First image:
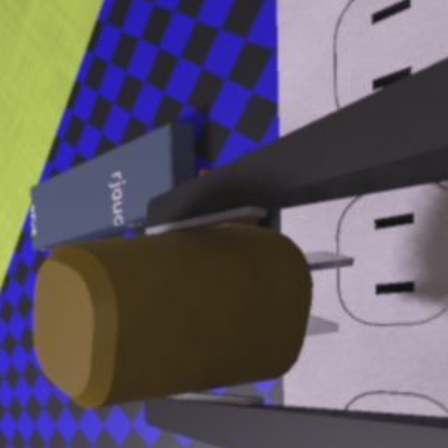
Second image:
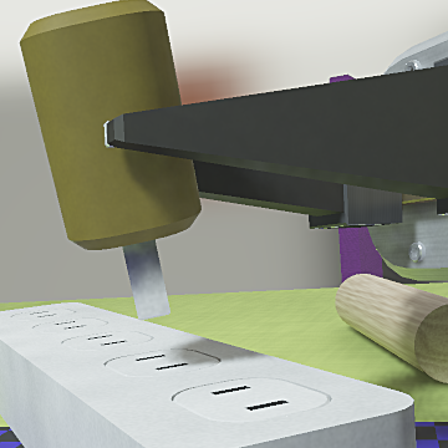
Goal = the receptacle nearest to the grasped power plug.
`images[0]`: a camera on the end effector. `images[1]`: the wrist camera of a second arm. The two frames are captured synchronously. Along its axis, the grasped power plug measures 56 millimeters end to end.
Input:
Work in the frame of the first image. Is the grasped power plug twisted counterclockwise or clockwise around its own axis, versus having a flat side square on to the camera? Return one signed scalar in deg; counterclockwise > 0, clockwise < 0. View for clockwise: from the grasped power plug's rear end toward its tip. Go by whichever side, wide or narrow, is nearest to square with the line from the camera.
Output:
-22
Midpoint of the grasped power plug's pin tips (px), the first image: (333,290)
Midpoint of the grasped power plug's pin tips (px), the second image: (153,308)
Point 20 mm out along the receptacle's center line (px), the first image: (318,253)
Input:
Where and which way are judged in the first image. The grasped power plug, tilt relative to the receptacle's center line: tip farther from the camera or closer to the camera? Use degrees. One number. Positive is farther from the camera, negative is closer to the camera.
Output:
-8
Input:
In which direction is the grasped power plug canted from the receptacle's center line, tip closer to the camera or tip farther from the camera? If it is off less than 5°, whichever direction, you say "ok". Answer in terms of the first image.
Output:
Closer
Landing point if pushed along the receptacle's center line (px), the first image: (378,290)
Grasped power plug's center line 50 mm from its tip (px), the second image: (96,49)
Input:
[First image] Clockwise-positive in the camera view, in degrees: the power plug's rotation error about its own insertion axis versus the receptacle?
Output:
20°
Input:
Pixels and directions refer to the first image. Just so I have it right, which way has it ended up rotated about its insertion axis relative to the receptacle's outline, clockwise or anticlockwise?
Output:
Clockwise
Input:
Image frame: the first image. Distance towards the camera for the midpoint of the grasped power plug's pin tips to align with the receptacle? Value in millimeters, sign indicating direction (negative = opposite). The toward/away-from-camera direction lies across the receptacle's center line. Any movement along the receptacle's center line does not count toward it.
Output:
2.0
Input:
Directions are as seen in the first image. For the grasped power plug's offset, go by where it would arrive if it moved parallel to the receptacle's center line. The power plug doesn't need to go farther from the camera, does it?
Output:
No, it doesn't.
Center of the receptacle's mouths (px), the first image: (393,254)
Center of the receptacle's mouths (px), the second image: (160,361)
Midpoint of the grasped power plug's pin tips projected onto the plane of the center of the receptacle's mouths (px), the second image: (159,368)
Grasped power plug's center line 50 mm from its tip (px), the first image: (90,323)
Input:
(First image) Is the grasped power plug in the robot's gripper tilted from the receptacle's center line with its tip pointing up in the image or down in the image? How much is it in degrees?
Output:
Up, 7°
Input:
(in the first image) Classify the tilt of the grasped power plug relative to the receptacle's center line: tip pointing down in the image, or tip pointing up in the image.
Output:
Up
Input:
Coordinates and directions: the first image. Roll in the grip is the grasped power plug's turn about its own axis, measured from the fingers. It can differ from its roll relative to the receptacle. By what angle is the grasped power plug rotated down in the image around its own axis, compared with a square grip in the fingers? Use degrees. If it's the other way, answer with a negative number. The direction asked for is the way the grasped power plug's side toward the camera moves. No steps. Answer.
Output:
21
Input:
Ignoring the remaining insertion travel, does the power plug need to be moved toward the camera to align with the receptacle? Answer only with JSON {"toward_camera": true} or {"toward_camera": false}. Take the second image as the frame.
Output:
{"toward_camera": false}
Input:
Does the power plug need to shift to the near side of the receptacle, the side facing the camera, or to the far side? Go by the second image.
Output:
far
